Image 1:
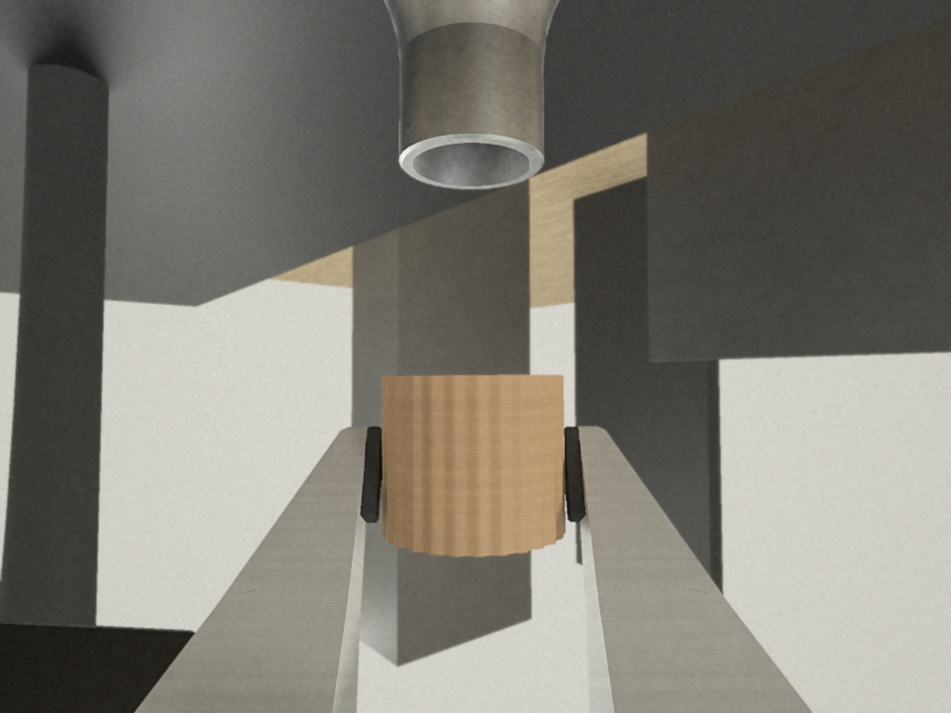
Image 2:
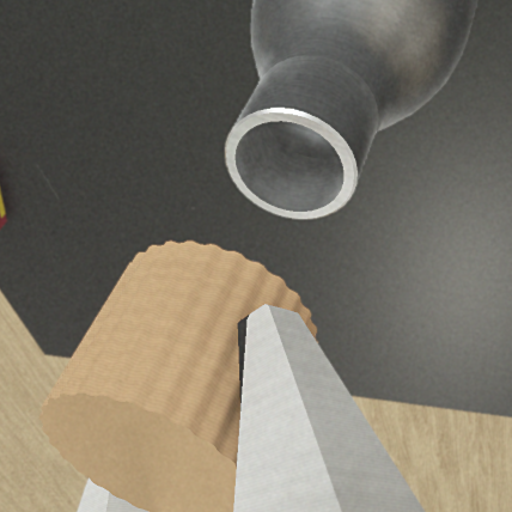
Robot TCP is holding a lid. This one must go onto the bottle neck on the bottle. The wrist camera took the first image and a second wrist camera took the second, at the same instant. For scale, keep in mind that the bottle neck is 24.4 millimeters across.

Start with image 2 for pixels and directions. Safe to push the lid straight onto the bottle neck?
Yes. It's lined up and straight, so push it straight on.
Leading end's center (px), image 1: (472, 376)
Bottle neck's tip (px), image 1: (471, 166)
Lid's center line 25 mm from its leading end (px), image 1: (473, 526)
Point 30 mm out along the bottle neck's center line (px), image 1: (472, 343)
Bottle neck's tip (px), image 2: (288, 168)
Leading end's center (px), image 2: (217, 316)
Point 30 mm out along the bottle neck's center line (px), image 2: (231, 289)
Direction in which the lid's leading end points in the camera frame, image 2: [0.38, -0.71, 0.60]
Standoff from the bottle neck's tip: 36 mm
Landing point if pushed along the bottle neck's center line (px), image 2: (287, 168)
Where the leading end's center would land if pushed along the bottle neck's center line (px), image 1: (472, 166)
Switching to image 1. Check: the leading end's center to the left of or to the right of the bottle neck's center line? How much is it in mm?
0 mm
